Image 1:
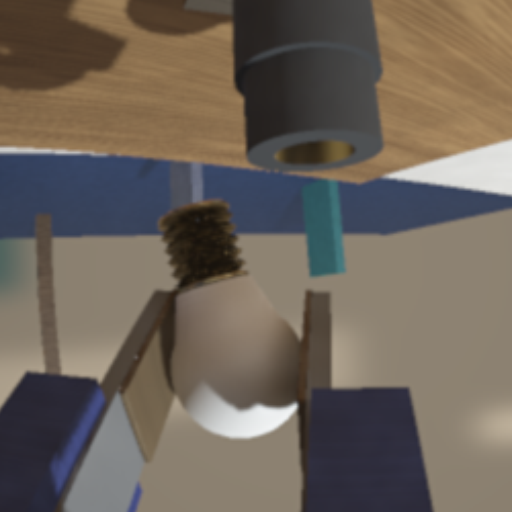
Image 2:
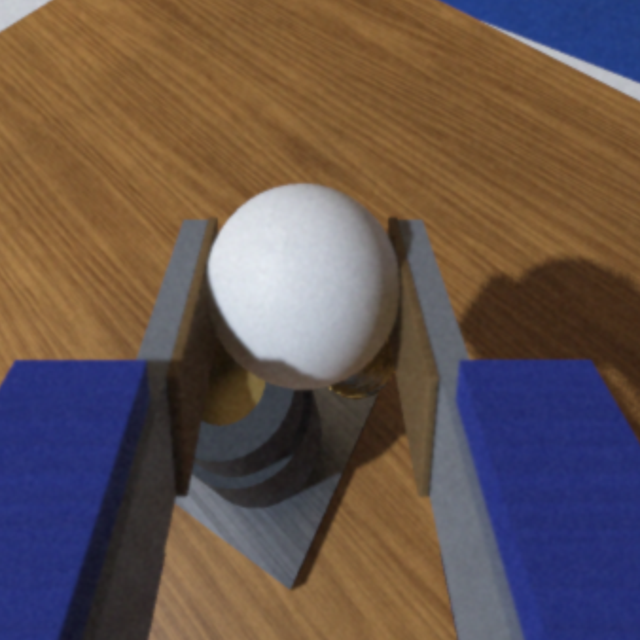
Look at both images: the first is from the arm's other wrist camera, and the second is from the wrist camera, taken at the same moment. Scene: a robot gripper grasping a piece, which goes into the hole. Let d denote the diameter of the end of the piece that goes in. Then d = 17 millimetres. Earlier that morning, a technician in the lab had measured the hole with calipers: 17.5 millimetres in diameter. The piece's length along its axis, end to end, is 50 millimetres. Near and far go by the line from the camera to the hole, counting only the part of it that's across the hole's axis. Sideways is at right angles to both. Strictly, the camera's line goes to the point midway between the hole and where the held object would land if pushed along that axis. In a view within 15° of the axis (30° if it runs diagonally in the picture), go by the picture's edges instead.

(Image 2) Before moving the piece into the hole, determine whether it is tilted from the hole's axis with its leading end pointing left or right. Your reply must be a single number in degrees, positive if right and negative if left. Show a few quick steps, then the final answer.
Leading end at x=357, y=352
50 mm back along its center line: x=271, y=240
If it were straight, that would be at x=347, y=233
The difference has a component of 71.6 px left
At about 7.41 px/mm, that's 71.6 / 7.41 = 9.7 mm
Its rear end leans asin(9.7 / 50) = 11° that way, so its leading end points right
Final answer: 11
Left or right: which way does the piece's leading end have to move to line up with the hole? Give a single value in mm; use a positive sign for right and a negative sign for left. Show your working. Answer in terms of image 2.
Leading end at x=357, y=352, hole at x=224, y=378
Gap along the axis ≈ 9.9 mm
Pushed straight in, it lands at x=358, y=368
Its miss has a component of 130.3 px right
Scale that way ≈ 4.94 px/mm
Offset = 130.3 / 4.94 = 26.4 mm
Final answer: -26.4
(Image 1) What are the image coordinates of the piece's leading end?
x=193, y=212
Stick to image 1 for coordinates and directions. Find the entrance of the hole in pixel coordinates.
x=315, y=153
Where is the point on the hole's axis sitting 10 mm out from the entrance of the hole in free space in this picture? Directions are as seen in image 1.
x=319, y=198
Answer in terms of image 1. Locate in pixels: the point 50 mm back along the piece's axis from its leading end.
x=259, y=431
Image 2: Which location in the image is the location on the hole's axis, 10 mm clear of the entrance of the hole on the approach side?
x=214, y=363
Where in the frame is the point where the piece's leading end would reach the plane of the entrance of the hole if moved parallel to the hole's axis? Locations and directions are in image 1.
x=191, y=169
